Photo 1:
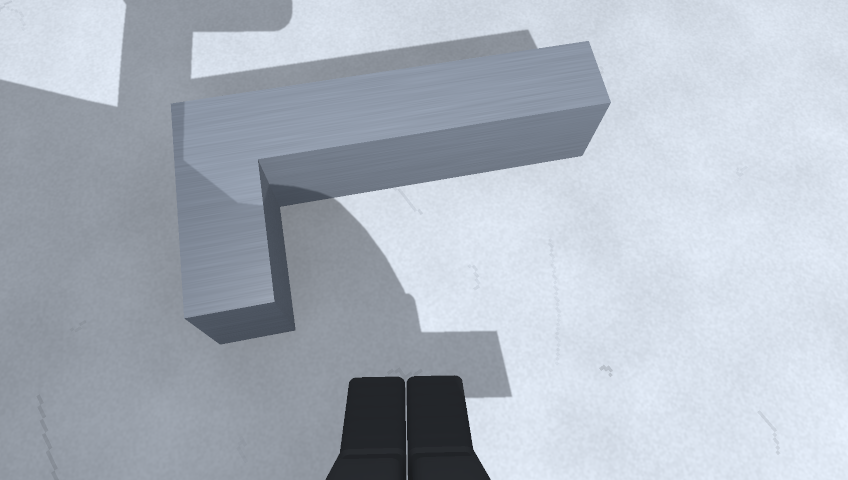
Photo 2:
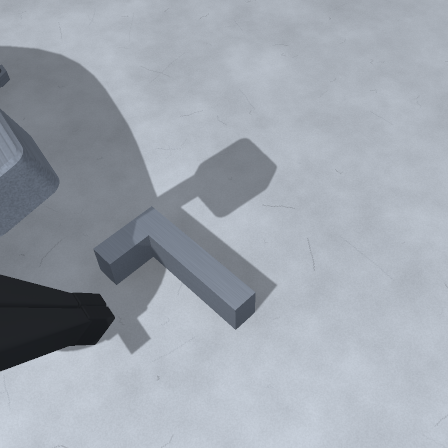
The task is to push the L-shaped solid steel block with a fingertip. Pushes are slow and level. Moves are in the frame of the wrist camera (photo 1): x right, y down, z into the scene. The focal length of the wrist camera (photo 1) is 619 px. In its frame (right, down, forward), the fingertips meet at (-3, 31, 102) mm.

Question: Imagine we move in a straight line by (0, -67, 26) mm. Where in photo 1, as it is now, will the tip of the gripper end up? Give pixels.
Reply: (409, 65)

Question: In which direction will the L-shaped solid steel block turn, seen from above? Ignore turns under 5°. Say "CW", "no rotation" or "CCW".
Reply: CCW

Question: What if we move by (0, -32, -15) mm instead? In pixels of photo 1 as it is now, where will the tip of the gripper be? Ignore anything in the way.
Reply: (403, 233)
